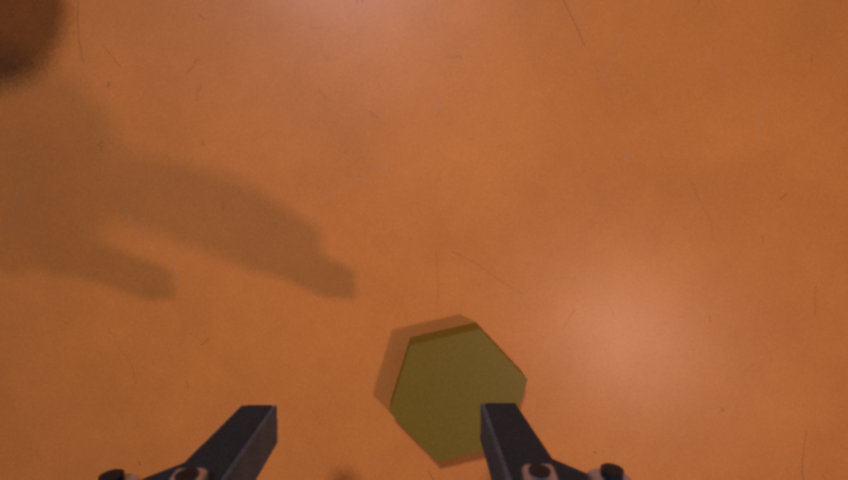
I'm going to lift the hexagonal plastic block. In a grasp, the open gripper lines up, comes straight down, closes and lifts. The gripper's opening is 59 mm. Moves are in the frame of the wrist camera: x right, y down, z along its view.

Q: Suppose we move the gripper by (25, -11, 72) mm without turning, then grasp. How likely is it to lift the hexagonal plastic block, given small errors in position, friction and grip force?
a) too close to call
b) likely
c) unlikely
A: a
